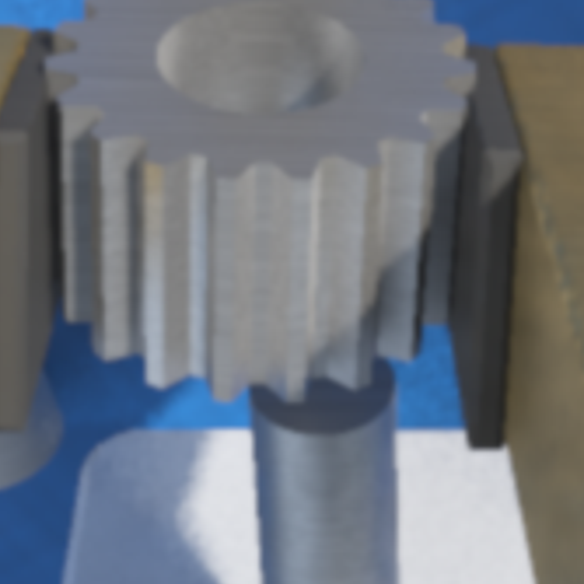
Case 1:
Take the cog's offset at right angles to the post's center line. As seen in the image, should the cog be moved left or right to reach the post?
Right

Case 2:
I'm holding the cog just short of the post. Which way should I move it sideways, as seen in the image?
Right.

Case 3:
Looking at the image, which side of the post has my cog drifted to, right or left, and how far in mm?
Left, 3.6 mm

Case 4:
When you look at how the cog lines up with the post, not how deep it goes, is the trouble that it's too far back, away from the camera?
No

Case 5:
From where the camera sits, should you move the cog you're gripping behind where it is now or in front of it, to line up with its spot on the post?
Behind

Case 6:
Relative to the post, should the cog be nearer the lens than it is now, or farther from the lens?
Farther

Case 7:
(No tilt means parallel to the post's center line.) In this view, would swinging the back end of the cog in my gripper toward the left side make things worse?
No

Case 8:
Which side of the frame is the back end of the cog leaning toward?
Right

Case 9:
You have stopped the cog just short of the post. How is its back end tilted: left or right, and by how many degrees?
Right, 4°

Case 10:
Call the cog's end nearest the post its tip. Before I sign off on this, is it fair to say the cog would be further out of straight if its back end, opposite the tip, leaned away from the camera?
Yes
